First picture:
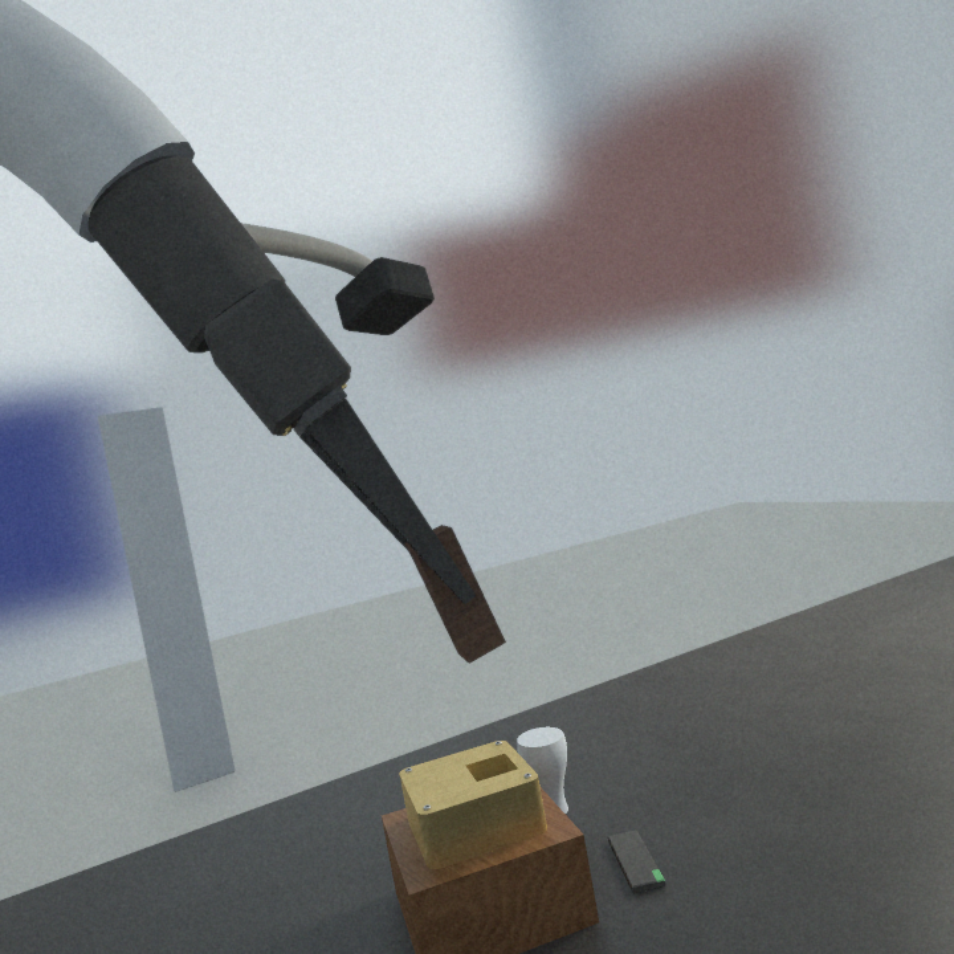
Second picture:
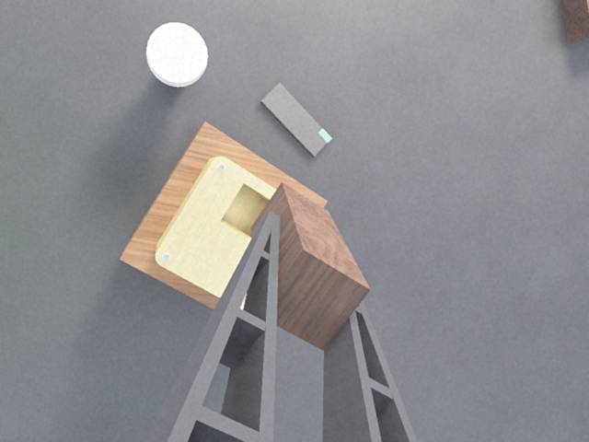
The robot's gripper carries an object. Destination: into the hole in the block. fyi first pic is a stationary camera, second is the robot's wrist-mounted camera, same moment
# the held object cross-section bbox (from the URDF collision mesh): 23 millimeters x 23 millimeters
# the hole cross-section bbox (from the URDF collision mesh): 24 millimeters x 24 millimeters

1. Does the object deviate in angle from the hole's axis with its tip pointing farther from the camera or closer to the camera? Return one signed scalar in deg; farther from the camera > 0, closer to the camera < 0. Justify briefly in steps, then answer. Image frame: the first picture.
If it were straight, the object would be seen about 75° from end-on
It's seen about 71° from end-on
Its rear end leans 75 - 71 = 4° closer to the camera, so its tip points farther from the camera
=> 4
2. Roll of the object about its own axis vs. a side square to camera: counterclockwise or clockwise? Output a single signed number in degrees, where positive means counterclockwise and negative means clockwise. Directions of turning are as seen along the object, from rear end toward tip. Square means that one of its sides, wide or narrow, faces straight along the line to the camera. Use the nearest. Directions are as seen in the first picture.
9
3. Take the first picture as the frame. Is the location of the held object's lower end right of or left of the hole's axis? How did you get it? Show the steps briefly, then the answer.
Tip at (481, 648), hole at (491, 767)
Gap along the axis ≈ 66.4 mm
Pushed straight in, it lands at (503, 765)
Its miss has a component of 11.9 px right
Scale that way ≈ 1.81 px/mm
Offset = 11.9 / 1.81 = 6.6 mm
=> right
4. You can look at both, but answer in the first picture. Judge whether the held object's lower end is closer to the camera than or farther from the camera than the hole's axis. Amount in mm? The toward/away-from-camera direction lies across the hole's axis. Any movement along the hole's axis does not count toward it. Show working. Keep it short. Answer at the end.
Tip at (481, 648), hole at (491, 767)
Gap along the axis ≈ 66.4 mm
Pushed straight in, it lands at (503, 765)
Its miss has a component of 0.4 px closer to the camera
Scale that way ≈ 0.78 px/mm
Offset = 0.4 / 0.78 = 0.5 mm
=> 0.5 mm closer
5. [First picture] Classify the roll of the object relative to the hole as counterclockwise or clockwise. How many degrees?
0 deg
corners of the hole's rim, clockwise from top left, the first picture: (465, 765), (504, 753), (518, 768), (476, 781)
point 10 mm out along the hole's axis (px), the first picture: (488, 749)
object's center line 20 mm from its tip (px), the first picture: (466, 616)
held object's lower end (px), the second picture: (289, 219)
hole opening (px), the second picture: (250, 213)
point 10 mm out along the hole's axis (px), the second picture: (253, 215)
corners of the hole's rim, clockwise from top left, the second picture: (243, 182), (280, 206), (257, 243), (219, 221)
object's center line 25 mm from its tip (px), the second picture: (296, 242)
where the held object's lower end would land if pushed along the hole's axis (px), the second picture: (259, 205)
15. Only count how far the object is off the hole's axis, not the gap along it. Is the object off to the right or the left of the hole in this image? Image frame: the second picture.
The right
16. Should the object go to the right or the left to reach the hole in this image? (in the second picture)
The left
